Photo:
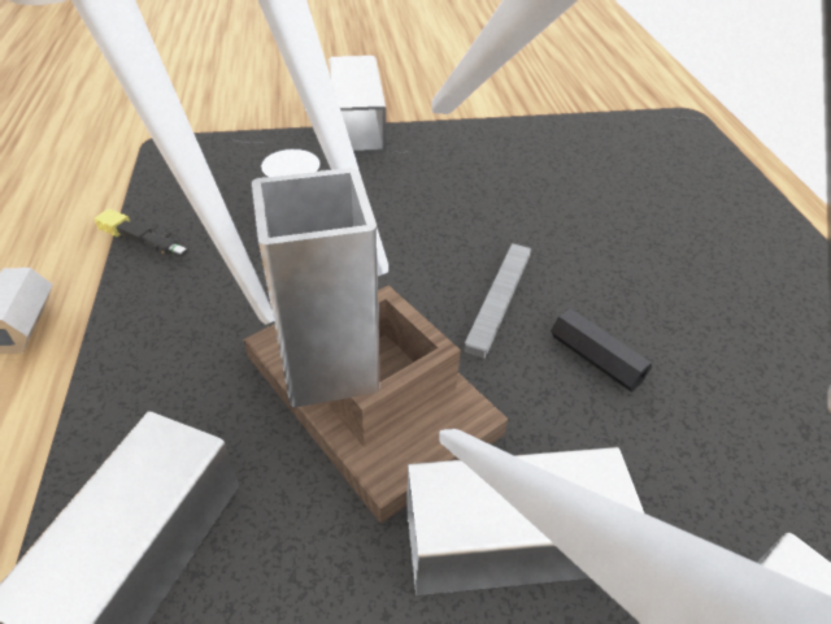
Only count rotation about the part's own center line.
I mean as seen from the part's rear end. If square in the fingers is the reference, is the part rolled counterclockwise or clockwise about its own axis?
Clockwise
